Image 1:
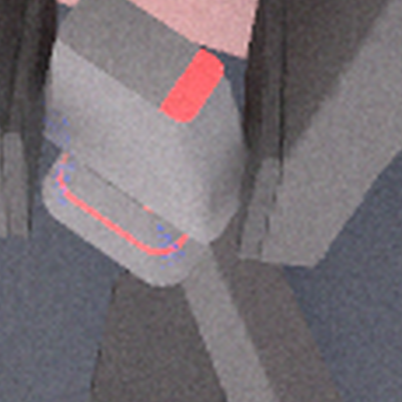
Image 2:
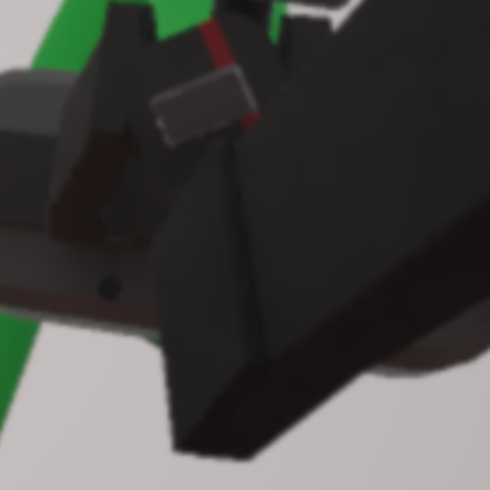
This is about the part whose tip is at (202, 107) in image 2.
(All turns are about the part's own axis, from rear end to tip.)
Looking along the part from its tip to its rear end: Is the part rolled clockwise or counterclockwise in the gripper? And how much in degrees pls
29° counterclockwise

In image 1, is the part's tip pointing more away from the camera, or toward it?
away

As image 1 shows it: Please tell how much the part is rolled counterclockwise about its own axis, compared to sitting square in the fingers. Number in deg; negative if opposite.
-29
